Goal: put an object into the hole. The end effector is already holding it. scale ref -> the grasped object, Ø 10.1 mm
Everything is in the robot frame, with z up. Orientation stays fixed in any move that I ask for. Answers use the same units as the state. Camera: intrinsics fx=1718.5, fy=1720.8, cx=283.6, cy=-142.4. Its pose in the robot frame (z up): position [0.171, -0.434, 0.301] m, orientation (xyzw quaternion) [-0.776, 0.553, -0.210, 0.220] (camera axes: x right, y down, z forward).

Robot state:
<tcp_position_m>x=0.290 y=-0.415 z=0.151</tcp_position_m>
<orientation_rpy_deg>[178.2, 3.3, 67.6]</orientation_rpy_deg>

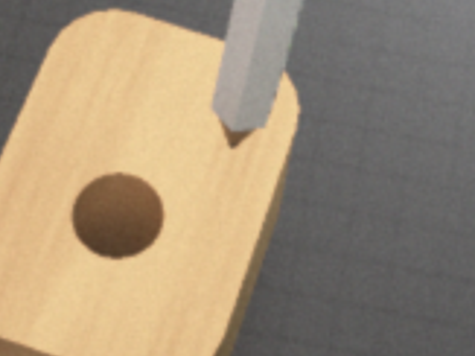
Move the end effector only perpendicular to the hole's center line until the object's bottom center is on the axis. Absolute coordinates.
x=0.280 y=-0.400 z=0.151

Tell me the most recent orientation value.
[178.2, 3.3, 67.6]
